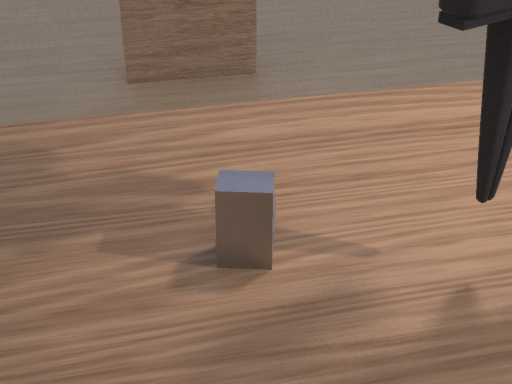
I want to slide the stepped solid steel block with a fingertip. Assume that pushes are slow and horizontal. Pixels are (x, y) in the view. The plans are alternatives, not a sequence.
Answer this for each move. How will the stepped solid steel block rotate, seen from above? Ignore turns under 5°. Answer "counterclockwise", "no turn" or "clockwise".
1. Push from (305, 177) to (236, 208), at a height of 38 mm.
clockwise
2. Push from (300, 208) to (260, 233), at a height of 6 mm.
counterclockwise
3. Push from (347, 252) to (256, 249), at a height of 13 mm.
clockwise
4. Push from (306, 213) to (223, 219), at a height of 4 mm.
counterclockwise
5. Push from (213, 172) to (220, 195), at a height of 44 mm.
counterclockwise
